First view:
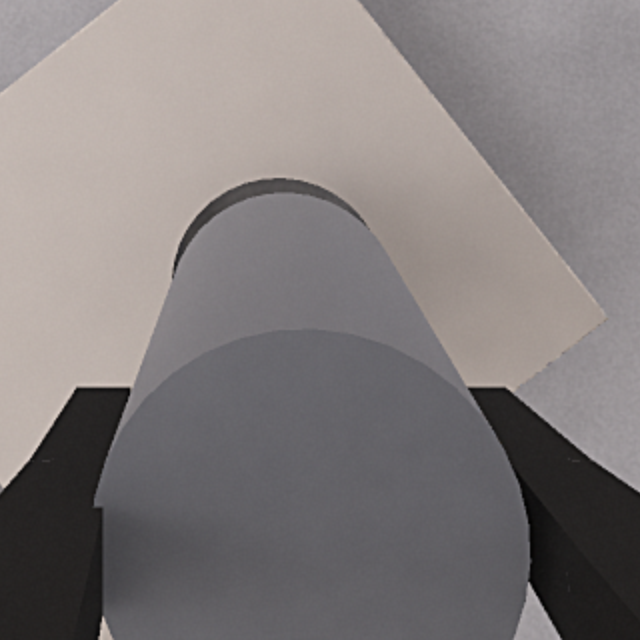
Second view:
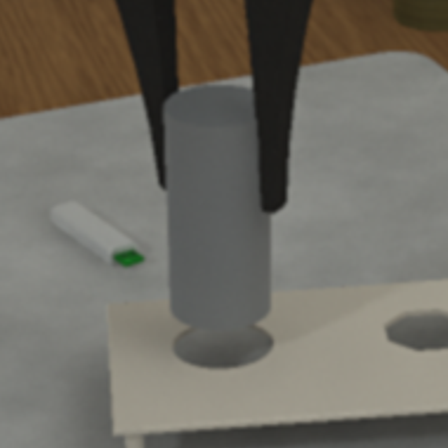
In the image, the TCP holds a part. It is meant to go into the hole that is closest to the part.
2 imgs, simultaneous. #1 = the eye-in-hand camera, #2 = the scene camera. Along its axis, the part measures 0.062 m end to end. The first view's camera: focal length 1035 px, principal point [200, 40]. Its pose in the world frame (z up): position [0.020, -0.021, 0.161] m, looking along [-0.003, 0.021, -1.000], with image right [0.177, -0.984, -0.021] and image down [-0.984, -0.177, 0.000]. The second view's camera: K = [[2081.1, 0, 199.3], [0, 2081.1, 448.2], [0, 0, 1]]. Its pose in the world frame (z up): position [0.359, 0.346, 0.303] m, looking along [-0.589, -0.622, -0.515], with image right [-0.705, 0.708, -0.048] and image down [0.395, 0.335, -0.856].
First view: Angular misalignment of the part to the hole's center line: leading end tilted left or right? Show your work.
Leading end at [285, 308]
50 mm back along its center line: [300, 475]
If it were straight, that would be at [324, 475]
The difference has a component of 24.0 px left
At about 12.95 px/mm, that's 24.0 / 12.95 = 1.9 mm
Its back end leans asin(1.9 / 50) = 2° that way, so its leading end points right
Answer: right
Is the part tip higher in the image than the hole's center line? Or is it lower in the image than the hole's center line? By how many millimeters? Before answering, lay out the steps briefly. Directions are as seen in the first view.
Leading end at [285, 308], hole at [278, 285]
Gap along the axis ≈ 12.4 mm
Pushed straight in, it lands at [279, 285]
Its miss has a component of 0.1 px toward the bottom of the picture
Scale that way ≈ 7.27 px/mm
Offset = 0.1 / 7.27 = 0.0 mm
Answer: 0.0 mm
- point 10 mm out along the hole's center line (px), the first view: [282, 303]
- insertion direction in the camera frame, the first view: [0.02, 0.00, 1.00]
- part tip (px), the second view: [220, 305]
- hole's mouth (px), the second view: [222, 344]
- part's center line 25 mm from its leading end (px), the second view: [219, 227]
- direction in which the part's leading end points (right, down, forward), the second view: [0.02, 0.85, 0.53]
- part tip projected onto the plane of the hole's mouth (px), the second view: [222, 344]
